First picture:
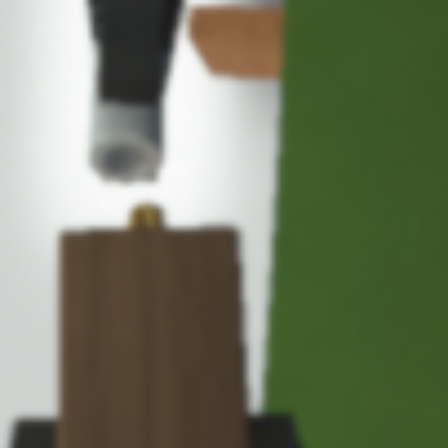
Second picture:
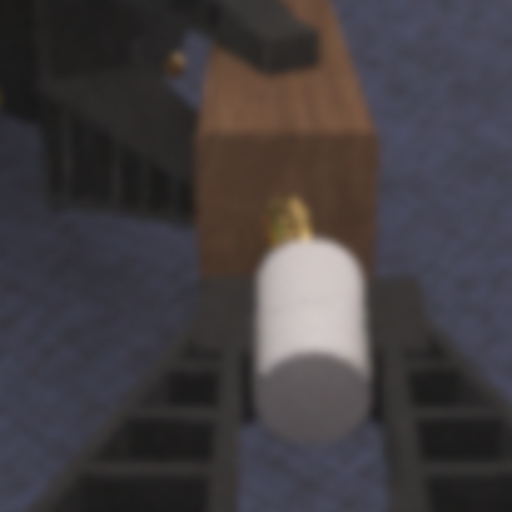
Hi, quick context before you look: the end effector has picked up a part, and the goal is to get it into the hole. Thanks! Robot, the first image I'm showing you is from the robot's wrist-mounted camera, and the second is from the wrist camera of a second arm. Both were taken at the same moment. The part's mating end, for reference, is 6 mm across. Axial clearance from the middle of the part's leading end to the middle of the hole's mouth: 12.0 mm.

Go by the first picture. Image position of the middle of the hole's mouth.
(125, 161)

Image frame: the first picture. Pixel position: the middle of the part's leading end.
(146, 212)

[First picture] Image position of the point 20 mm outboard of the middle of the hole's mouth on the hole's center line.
(122, 264)

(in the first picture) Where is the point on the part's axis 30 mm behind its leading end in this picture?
(152, 383)

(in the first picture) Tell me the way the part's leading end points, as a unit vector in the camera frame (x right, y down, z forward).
[-0.01, -0.80, 0.60]

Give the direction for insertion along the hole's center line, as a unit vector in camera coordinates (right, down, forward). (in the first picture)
[0.03, -0.82, 0.57]

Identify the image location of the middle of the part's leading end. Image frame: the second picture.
(291, 259)

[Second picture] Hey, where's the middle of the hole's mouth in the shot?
(309, 283)

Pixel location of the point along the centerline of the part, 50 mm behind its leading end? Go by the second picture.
(279, 118)

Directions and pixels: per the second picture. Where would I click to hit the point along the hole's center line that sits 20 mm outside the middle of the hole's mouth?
(307, 207)

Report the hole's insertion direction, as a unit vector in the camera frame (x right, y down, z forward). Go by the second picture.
[-0.01, 0.37, -0.93]

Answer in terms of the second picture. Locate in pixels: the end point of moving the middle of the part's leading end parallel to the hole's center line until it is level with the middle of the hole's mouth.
(291, 308)

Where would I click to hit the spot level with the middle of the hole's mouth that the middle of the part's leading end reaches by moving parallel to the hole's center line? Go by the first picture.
(147, 152)

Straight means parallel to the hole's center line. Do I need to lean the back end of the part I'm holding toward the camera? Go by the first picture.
No.

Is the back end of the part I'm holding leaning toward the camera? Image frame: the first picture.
Yes.

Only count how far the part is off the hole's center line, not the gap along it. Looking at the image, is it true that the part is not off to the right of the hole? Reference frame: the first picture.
No

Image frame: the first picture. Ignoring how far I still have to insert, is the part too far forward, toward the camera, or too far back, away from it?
It's too far forward.

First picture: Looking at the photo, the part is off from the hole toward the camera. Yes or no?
Yes

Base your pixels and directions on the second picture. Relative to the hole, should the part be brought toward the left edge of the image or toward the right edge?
It should be brought toward the right edge.
